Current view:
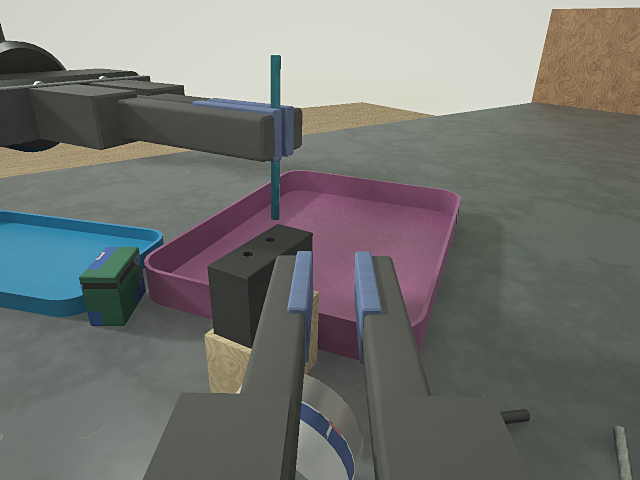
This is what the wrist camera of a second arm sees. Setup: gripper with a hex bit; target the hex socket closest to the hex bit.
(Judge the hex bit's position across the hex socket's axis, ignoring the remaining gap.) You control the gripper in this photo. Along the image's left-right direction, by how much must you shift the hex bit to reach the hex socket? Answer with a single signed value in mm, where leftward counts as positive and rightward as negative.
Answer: +2.1 mm
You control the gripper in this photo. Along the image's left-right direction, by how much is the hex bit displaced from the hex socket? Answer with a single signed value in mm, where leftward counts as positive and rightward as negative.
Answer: -2.1 mm
